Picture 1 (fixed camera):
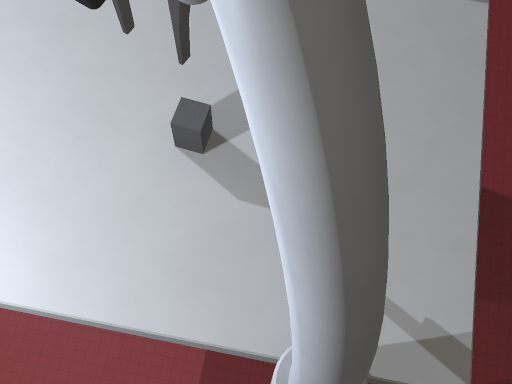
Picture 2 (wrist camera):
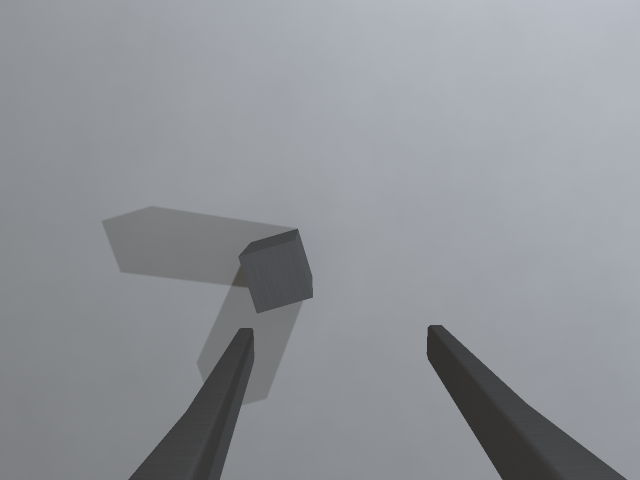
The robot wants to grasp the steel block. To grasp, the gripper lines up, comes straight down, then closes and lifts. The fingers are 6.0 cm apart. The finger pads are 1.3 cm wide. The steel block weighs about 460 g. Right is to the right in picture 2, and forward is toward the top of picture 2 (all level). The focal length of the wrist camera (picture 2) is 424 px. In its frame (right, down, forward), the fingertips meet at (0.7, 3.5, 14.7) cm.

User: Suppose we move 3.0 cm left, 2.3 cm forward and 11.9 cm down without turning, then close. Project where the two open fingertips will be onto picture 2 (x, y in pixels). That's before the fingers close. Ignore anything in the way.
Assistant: (228, 232) and (326, 231)

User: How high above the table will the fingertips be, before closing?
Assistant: 2.8 cm

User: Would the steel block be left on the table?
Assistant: Yes
